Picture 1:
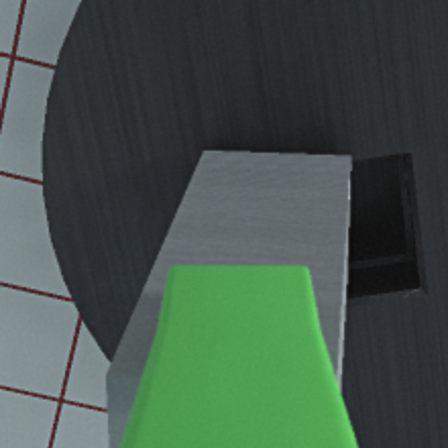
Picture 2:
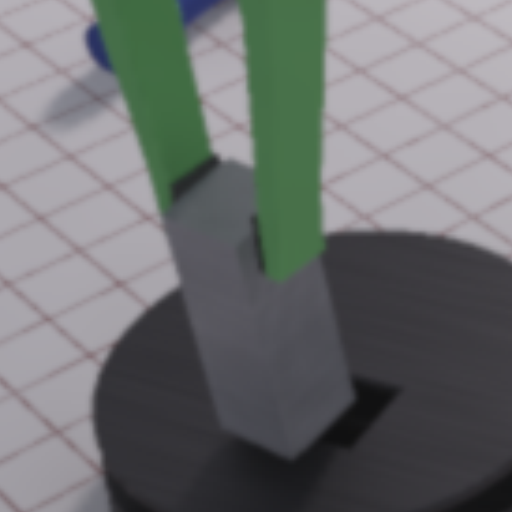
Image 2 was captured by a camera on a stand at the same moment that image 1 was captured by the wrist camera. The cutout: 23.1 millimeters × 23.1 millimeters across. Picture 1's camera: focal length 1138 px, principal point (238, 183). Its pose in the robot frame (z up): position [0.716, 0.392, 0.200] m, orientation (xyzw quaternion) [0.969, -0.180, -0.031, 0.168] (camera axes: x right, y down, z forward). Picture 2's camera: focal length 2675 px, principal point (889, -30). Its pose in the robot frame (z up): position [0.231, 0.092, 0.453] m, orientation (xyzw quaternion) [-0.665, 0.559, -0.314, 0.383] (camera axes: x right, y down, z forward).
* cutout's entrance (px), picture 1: (342, 236)
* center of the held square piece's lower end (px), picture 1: (276, 221)
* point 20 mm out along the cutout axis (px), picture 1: (354, 289)
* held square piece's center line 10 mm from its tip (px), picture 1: (270, 247)
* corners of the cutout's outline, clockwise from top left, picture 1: (260, 181), (406, 158), (421, 290), (282, 311)
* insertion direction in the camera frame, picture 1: [0.00, -0.34, 0.94]
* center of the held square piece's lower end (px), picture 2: (288, 412)
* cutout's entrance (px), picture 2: (333, 406)
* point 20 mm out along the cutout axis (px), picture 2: (324, 341)
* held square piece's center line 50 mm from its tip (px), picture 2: (247, 260)
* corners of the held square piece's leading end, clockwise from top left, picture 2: (221, 427), (284, 367), (354, 398), (292, 460)
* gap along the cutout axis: 4.0 mm
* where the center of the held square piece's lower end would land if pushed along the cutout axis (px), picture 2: (290, 425)
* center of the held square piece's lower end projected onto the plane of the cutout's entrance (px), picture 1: (275, 212)
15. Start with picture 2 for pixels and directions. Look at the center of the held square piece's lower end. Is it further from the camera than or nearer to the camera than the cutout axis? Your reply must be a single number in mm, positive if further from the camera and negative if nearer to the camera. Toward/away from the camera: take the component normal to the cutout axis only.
-4.3
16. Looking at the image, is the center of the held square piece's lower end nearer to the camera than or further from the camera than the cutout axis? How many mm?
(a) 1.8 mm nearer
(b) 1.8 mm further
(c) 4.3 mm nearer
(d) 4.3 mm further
c
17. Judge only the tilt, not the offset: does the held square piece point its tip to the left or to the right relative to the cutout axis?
right
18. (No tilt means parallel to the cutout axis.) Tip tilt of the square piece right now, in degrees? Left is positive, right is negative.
-4°
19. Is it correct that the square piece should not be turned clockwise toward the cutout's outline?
Yes
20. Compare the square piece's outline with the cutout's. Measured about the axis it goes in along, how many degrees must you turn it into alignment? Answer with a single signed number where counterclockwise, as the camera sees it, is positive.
+9 degrees
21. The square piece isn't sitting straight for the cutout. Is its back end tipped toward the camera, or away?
Toward
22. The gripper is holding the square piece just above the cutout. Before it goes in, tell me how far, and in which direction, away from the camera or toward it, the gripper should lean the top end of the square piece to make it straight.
5 degrees, away from the camera
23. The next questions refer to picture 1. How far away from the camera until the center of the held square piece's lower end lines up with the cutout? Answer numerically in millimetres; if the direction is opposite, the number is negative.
6.0
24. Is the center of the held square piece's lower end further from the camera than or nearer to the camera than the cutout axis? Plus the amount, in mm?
nearer, 6.0 mm
